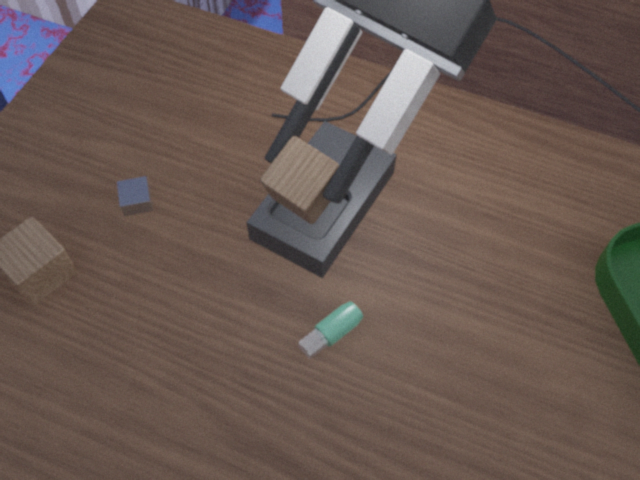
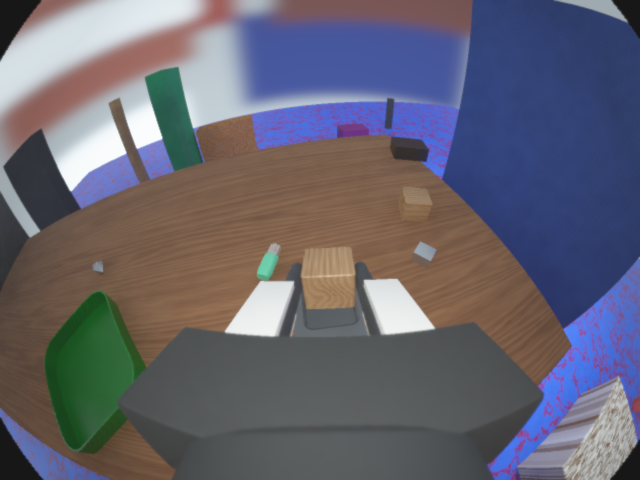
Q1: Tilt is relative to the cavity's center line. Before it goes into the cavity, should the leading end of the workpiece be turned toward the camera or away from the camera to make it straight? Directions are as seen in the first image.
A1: toward
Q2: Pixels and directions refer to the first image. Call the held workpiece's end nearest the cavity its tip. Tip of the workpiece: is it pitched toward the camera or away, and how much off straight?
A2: Away, 15°
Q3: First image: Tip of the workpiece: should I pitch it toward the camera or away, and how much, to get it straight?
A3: Toward, 15°
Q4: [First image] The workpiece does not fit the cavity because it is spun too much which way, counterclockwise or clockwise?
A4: clockwise
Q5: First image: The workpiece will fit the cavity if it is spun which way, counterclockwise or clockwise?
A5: counterclockwise
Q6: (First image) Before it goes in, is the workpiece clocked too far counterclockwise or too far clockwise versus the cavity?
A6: clockwise
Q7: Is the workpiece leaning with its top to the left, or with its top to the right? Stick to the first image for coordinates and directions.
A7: Top to the left
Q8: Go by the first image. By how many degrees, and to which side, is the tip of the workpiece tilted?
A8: 9° to the right
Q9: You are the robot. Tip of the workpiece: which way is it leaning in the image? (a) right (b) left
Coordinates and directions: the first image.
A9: a
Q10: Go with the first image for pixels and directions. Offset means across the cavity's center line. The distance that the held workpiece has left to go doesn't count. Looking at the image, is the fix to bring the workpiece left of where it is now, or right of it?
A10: The fix is to bring it right.
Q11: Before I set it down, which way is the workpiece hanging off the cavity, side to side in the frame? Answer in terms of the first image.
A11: Left
